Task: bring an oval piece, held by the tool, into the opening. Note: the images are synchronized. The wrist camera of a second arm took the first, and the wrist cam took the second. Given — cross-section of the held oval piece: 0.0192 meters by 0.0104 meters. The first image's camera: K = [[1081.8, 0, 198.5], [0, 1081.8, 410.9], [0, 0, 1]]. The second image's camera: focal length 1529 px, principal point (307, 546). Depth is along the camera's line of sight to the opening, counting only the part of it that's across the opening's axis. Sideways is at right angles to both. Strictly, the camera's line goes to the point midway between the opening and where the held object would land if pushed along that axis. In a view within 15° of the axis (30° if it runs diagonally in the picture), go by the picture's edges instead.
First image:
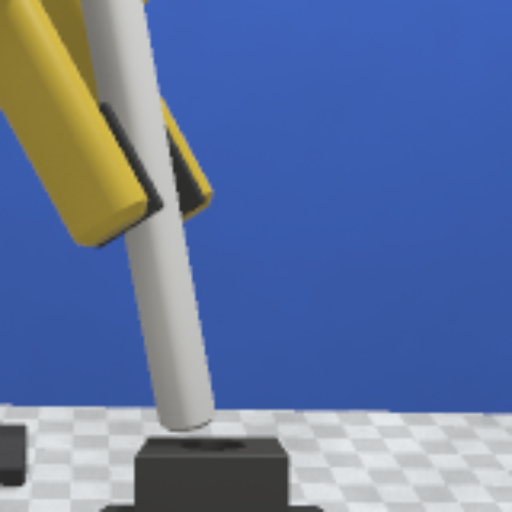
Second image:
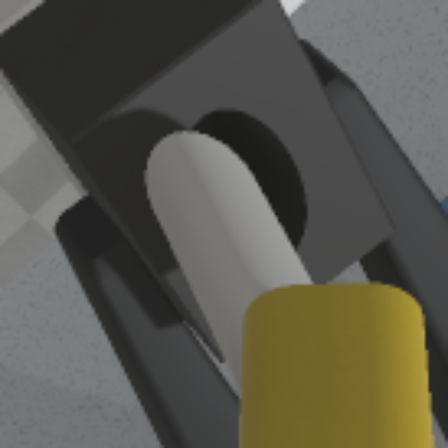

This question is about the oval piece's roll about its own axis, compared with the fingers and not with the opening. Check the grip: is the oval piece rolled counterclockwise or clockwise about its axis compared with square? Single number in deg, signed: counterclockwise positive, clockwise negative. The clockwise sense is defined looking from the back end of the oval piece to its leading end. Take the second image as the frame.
22

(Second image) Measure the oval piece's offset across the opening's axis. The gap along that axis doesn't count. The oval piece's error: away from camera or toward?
Toward the camera.

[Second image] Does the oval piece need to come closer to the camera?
No.

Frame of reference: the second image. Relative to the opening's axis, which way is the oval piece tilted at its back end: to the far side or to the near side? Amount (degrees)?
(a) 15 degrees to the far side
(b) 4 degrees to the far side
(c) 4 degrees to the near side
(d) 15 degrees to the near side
b

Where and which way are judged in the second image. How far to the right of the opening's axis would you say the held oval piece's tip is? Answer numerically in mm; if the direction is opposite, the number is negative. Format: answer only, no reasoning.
-3.4

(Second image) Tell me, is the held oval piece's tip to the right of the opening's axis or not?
no

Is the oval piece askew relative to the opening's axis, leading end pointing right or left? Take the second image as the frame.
right

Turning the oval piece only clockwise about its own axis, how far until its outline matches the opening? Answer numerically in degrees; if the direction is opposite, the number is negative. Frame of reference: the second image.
2

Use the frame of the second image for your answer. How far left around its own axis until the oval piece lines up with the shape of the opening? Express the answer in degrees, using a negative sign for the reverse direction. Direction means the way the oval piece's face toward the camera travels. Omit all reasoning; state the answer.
-2
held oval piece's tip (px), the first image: (188, 422)
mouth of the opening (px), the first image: (212, 444)
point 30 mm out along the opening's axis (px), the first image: (213, 274)
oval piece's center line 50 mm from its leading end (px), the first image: (137, 144)
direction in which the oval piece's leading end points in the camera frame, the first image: [0.17, 0.97, 0.17]
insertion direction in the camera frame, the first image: [0.00, 1.00, 0.06]
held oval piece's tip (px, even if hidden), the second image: (205, 196)
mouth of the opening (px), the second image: (246, 191)
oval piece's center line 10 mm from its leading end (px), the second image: (237, 257)
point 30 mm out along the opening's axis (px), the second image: (386, 328)
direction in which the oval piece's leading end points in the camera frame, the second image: [-0.35, -0.73, 0.58]
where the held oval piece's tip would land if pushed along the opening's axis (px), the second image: (190, 181)
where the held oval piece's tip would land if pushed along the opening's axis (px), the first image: (188, 442)

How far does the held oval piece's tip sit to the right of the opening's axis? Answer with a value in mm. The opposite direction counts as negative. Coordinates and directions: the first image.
-4.4

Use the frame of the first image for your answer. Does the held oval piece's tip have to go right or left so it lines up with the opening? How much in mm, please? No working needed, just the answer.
right, 4.4 mm
